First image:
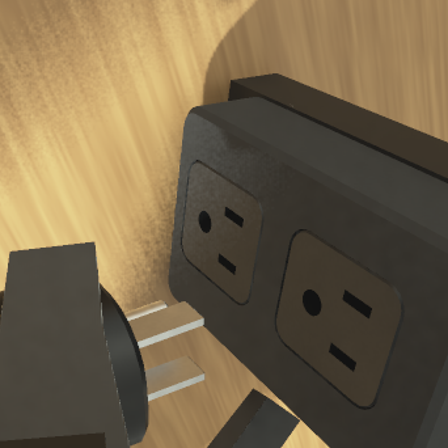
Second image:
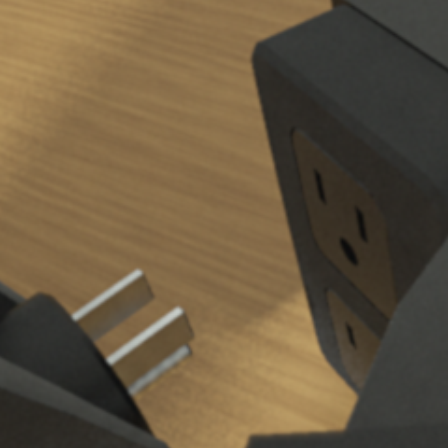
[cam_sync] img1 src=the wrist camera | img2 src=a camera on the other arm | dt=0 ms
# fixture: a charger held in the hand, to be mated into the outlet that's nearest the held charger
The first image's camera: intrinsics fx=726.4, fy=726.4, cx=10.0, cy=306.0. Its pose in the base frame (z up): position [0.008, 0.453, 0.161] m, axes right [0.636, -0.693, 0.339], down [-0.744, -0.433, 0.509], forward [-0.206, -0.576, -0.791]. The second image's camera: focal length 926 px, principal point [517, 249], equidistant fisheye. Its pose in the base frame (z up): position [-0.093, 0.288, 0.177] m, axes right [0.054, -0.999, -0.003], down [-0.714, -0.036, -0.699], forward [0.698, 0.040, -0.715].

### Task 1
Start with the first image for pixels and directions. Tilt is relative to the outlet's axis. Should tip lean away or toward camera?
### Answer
away
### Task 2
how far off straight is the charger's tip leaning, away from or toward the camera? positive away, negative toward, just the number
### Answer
-5°
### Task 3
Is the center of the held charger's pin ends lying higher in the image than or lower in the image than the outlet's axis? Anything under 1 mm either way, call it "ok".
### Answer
higher
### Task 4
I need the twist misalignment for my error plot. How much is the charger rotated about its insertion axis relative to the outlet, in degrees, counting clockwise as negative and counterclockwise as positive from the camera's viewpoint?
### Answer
2°
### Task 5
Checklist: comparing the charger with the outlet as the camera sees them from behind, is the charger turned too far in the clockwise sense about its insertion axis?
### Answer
No
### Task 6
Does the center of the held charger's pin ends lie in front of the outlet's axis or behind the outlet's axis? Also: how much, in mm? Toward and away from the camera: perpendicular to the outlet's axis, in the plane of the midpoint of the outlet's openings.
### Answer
behind, 0.2 mm
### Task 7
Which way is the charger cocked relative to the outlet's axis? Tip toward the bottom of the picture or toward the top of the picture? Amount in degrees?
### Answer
up, 5°
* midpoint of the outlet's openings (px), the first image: [331, 317]
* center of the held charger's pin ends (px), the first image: [182, 326]
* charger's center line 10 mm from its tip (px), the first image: [134, 343]
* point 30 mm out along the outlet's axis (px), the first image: [201, 351]
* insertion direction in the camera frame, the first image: [0.94, -0.21, 0.27]
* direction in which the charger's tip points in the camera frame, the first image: [0.93, -0.31, 0.19]
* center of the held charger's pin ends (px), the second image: [176, 322]
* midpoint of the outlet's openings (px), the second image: [344, 227]
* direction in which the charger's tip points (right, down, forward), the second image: [0.66, -0.54, 0.52]
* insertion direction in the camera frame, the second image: [0.75, -0.47, 0.46]
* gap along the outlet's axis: 32.3 mm
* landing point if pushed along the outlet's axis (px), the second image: [334, 231]
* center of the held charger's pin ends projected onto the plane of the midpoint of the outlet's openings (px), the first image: [322, 290]
